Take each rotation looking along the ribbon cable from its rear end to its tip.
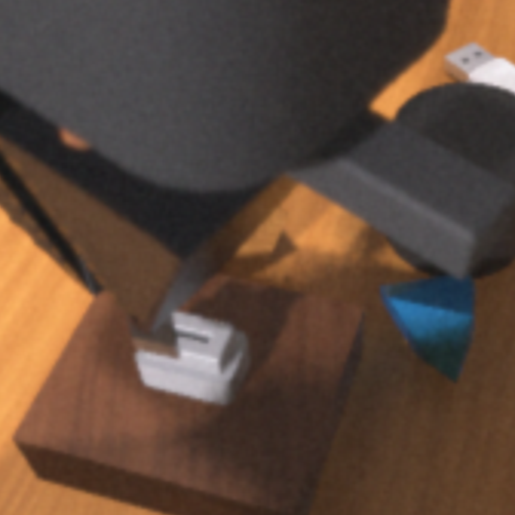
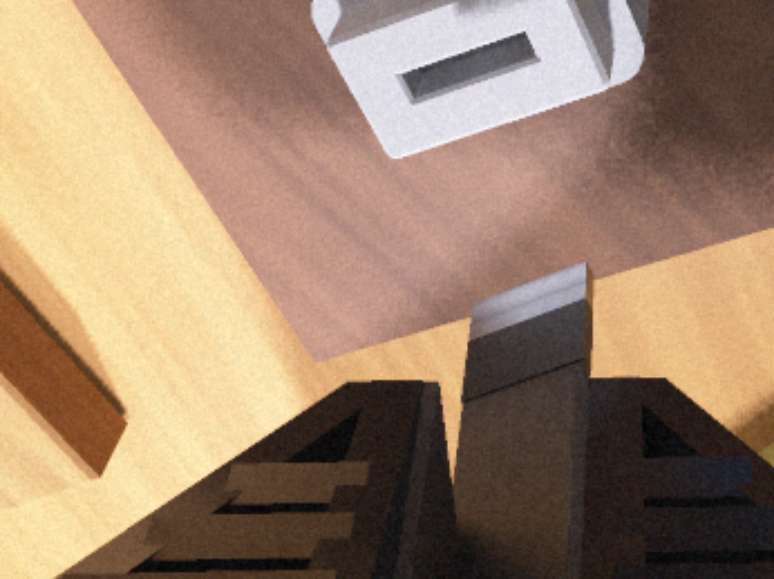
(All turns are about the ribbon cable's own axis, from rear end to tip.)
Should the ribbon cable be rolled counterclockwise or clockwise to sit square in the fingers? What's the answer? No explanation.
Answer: Clockwise
